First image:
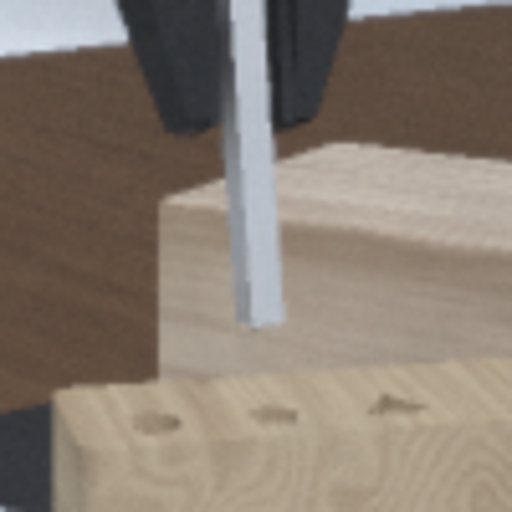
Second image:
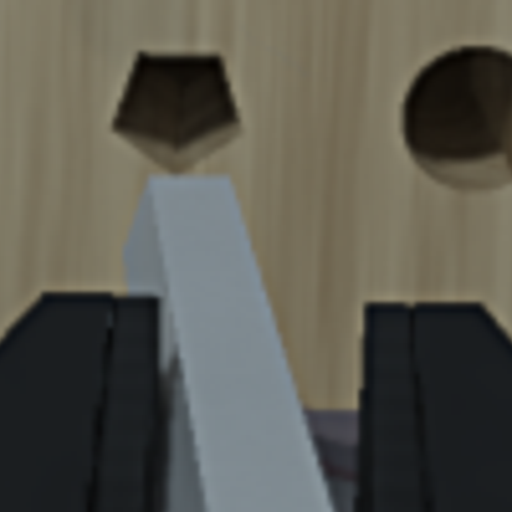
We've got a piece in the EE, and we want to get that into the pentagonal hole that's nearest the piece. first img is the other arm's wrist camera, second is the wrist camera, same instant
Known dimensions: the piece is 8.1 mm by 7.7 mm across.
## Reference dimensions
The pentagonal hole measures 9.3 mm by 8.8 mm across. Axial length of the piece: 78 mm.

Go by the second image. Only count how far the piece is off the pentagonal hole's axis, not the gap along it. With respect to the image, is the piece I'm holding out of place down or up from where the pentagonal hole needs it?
down
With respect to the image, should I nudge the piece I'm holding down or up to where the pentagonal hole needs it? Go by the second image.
up
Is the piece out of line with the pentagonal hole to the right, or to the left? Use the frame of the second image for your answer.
right
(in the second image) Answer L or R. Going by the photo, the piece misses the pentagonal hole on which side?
R
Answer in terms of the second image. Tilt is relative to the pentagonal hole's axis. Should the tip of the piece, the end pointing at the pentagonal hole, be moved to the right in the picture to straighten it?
Yes
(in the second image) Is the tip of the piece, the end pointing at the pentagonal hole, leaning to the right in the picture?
No
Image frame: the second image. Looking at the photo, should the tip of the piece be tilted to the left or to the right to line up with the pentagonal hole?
To the right.
